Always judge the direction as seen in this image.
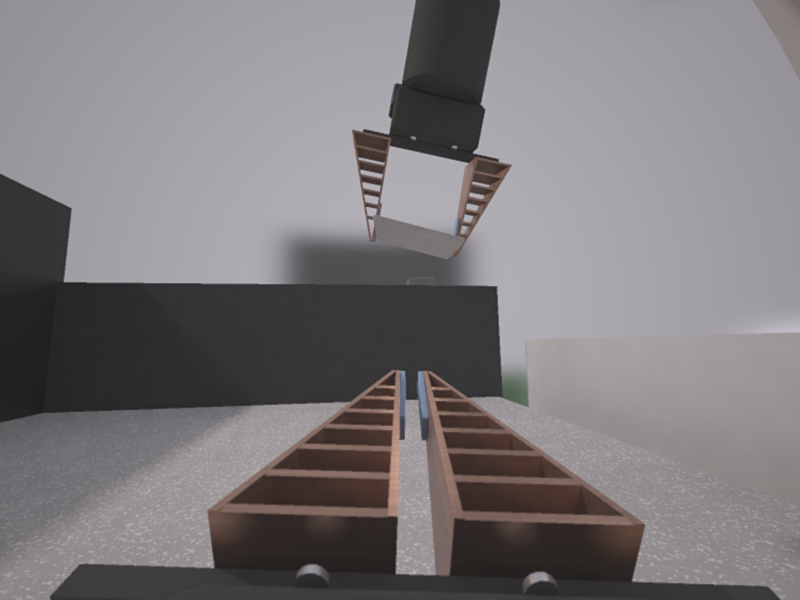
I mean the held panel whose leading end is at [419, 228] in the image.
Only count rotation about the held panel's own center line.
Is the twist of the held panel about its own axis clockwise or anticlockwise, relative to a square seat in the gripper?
clockwise
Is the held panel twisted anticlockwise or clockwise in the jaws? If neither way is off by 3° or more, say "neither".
clockwise
